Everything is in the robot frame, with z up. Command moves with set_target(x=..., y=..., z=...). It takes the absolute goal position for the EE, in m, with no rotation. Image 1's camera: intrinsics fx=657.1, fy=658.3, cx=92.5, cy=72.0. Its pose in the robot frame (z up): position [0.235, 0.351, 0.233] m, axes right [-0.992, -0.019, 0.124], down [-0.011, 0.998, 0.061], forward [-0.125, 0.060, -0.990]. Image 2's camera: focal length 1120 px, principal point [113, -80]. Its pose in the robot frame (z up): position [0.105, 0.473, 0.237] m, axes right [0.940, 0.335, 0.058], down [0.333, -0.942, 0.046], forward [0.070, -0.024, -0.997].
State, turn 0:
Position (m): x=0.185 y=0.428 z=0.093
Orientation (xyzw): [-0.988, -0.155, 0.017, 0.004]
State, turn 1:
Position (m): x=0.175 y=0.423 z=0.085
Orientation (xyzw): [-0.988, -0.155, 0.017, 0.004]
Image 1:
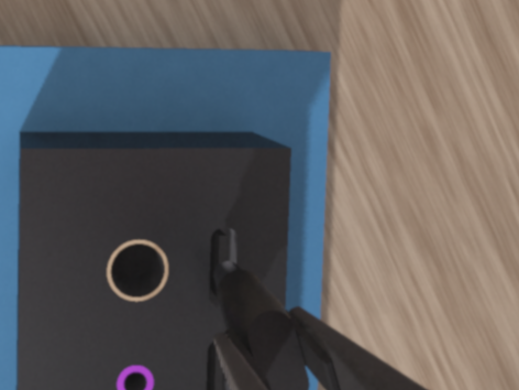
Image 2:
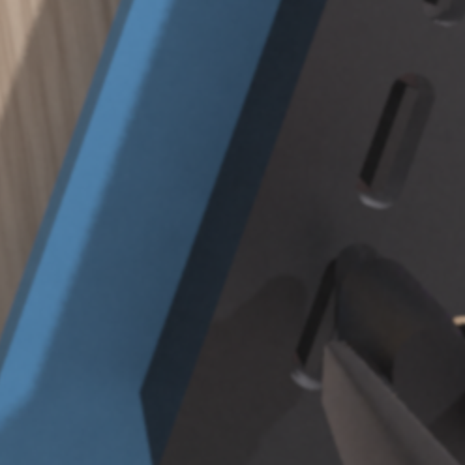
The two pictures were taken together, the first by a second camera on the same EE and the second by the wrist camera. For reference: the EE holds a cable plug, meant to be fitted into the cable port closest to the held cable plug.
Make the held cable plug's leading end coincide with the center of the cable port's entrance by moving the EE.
set_target(x=0.175, y=0.417, z=0.075)
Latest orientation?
[-0.988, -0.155, 0.017, 0.004]
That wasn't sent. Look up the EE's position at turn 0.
x=0.185 y=0.428 z=0.093
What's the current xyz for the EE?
x=0.175 y=0.423 z=0.085
